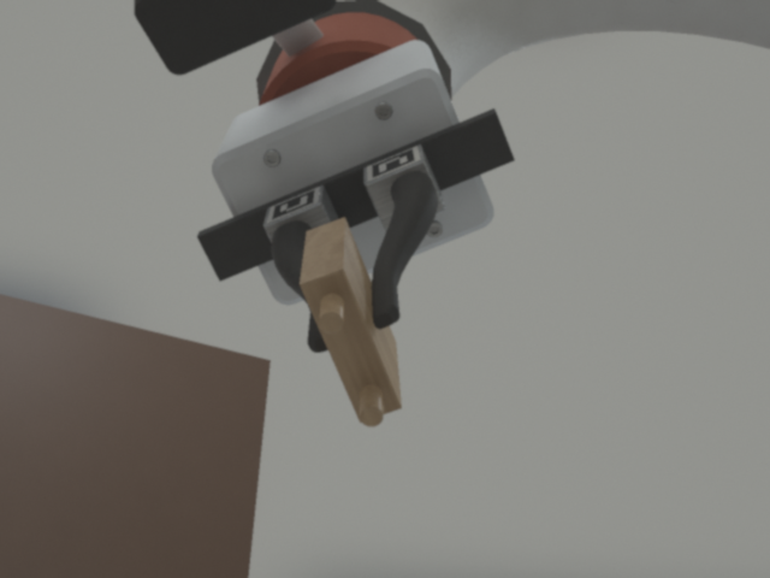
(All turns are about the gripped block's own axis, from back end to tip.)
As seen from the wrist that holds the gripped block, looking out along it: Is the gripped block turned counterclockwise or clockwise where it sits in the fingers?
counterclockwise

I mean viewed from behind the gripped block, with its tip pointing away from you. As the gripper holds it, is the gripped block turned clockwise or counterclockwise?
counterclockwise

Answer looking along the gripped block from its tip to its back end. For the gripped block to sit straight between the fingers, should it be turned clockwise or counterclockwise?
counterclockwise

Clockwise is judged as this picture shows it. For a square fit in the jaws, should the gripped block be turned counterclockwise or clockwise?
counterclockwise
